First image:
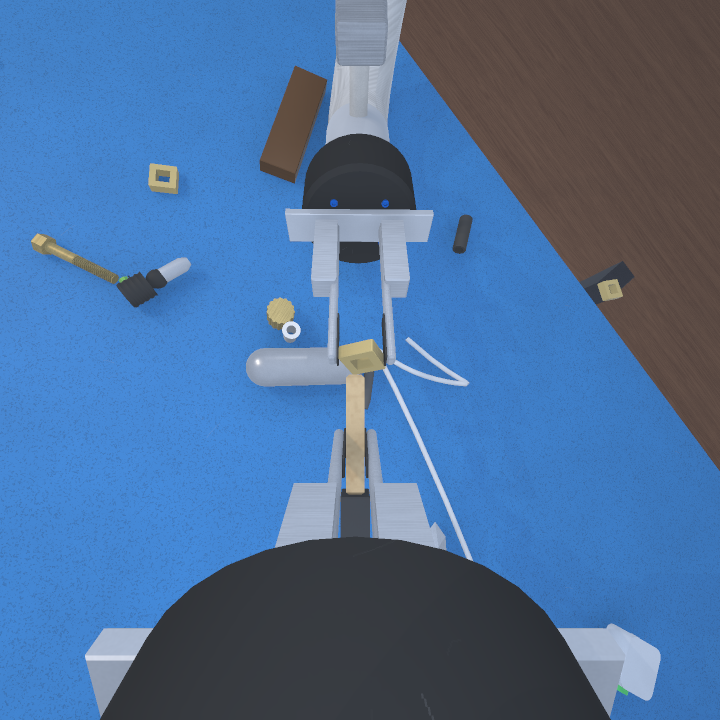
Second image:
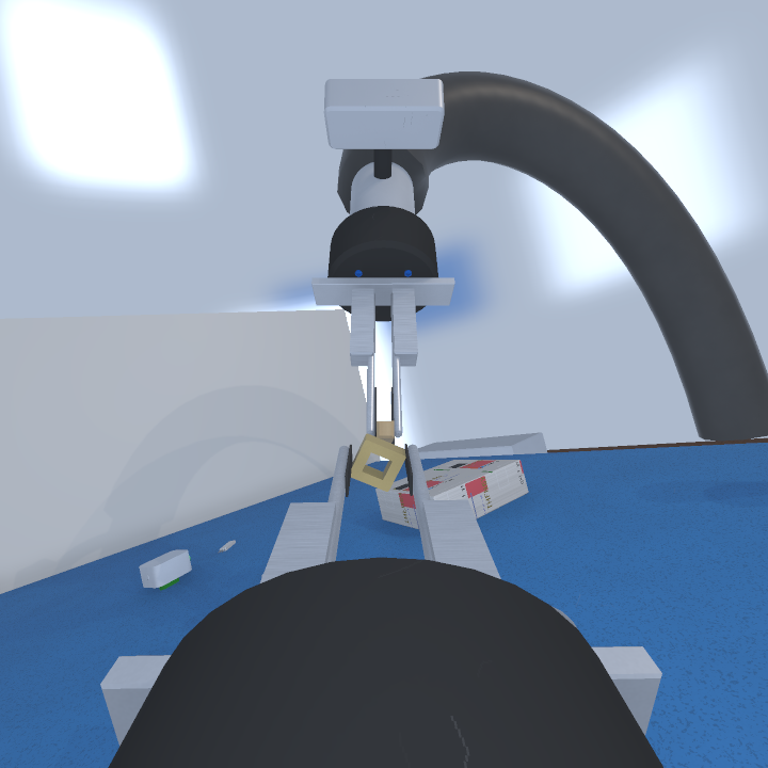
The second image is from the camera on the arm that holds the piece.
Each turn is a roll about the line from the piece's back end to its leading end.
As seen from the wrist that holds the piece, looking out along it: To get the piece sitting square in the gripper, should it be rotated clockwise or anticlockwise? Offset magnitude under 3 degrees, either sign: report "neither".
anticlockwise
